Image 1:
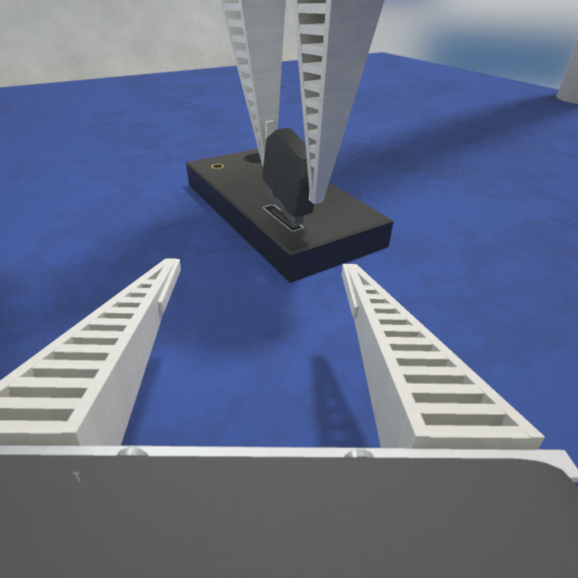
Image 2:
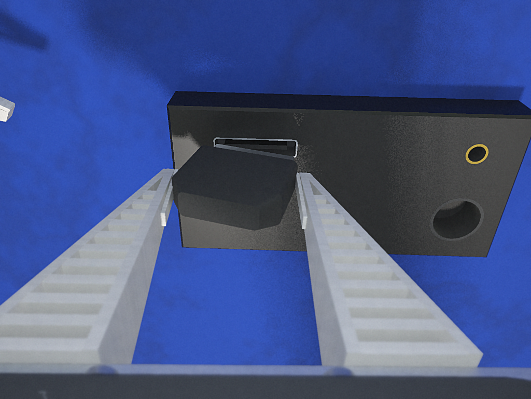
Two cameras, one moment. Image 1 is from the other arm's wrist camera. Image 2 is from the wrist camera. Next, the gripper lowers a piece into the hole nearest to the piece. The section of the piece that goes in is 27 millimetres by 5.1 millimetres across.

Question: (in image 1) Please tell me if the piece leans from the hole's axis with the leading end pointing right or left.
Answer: left
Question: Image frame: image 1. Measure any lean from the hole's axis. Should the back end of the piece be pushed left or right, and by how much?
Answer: Left, 7°
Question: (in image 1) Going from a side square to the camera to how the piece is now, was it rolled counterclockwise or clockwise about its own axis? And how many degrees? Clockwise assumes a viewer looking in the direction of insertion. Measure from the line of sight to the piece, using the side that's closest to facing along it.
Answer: counterclockwise, 35°
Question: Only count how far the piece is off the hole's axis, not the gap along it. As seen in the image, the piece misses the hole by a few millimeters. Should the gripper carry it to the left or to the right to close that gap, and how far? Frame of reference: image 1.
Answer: To the left, 0.9 mm
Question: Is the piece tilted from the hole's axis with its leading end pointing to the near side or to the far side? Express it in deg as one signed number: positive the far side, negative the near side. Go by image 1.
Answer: +12
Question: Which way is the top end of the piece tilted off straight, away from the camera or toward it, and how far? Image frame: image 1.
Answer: Toward the camera, 12 degrees
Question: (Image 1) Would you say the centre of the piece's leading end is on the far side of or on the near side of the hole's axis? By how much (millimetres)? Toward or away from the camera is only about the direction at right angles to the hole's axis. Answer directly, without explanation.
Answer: far side, 0.5 mm
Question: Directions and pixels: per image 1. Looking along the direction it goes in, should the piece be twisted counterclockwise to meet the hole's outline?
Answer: Yes.
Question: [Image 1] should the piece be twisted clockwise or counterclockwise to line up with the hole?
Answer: counterclockwise
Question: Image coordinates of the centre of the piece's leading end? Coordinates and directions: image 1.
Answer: (284, 208)
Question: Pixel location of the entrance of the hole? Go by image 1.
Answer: (282, 217)
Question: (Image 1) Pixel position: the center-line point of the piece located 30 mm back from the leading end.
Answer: (293, 152)
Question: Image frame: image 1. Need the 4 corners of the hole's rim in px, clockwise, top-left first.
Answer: (263, 207), (273, 204), (303, 227), (292, 231)
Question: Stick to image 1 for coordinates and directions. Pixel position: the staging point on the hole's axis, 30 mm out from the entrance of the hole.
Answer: (282, 156)
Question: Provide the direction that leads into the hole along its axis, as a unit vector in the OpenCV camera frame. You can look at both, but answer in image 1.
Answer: [-0.01, 0.79, 0.61]
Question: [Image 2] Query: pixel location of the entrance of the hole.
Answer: (255, 147)
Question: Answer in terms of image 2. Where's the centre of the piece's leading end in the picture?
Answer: (254, 156)
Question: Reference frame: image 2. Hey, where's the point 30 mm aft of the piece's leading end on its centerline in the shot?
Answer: (223, 202)
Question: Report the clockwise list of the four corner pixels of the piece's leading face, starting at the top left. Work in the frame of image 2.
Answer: (216, 143), (294, 156), (293, 169), (217, 156)
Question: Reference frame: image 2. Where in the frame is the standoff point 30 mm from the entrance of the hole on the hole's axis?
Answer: (250, 193)
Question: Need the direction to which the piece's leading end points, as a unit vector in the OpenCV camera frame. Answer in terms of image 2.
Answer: [0.27, -0.51, 0.82]
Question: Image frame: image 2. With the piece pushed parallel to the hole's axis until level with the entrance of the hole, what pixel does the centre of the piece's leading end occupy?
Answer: (255, 150)
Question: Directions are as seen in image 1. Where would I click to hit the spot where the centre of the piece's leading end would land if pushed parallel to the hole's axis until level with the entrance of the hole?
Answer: (284, 216)
